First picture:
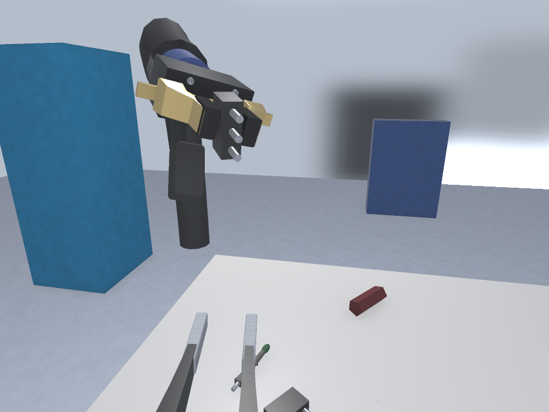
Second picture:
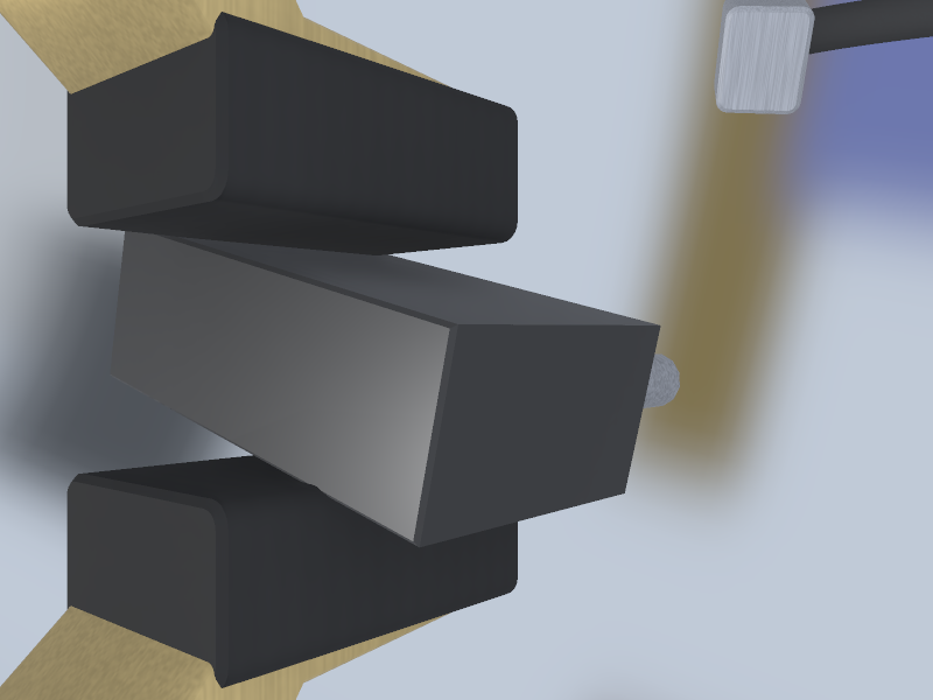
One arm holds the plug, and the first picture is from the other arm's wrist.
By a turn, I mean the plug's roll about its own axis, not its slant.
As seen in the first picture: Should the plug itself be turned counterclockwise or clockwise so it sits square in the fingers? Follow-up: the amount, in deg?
clockwise, 14 deg

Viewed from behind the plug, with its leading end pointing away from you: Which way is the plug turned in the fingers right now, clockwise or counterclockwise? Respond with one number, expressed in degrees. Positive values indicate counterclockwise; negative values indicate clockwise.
-14
